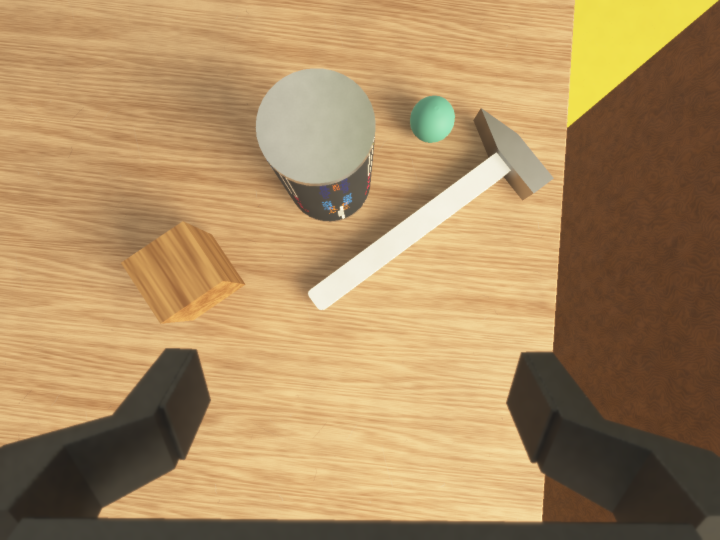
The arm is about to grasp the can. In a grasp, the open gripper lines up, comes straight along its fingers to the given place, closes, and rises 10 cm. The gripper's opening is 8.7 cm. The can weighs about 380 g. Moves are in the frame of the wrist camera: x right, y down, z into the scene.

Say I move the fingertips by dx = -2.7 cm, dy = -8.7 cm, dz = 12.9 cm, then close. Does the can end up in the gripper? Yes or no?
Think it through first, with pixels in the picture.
Open fingertips: (247, 178) and (386, 180)
Their height above the table: 10.3 cm
Way in: clear.
The fingers overlap it by 0.9 cm from their tips.
They meet a corner or a slope.
That's too steep for friction to hold.
Answer: No

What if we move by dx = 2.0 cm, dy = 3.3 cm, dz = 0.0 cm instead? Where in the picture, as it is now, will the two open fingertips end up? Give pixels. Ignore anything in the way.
(274, 492) and (582, 495)

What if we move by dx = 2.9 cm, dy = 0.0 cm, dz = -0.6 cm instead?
(302, 381) and (628, 384)

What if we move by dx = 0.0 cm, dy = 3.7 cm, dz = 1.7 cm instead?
(226, 473) and (491, 475)

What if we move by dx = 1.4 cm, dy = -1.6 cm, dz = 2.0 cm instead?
(272, 312) and (531, 314)

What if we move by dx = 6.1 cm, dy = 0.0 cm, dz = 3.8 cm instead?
(404, 347) and (630, 349)

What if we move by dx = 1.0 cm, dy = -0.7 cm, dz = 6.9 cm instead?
(287, 318) and (473, 320)

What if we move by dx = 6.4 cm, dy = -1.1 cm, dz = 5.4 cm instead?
(406, 314) and (609, 315)

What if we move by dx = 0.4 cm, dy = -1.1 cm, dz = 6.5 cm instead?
(272, 312) and (463, 313)
